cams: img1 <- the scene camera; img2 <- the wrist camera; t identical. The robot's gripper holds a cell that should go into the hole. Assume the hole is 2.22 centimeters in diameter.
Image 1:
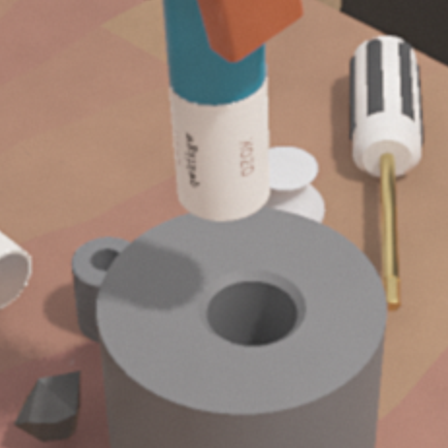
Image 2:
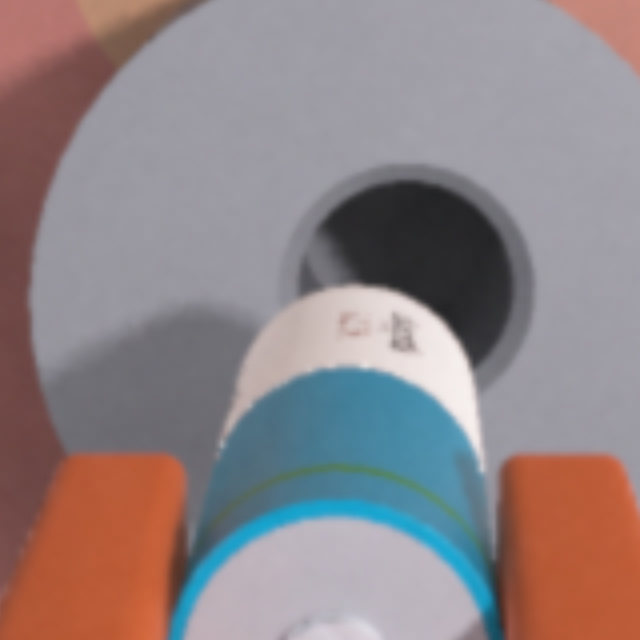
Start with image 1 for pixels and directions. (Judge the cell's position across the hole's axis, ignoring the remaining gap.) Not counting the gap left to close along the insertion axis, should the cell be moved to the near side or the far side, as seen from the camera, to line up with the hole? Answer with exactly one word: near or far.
near
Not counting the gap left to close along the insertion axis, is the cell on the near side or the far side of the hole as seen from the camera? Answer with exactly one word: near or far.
far
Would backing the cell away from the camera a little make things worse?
Yes
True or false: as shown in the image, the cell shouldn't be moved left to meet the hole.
True
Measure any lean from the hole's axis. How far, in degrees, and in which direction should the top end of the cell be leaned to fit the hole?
2° to the right
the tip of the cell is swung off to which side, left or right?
right
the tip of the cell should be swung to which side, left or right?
left
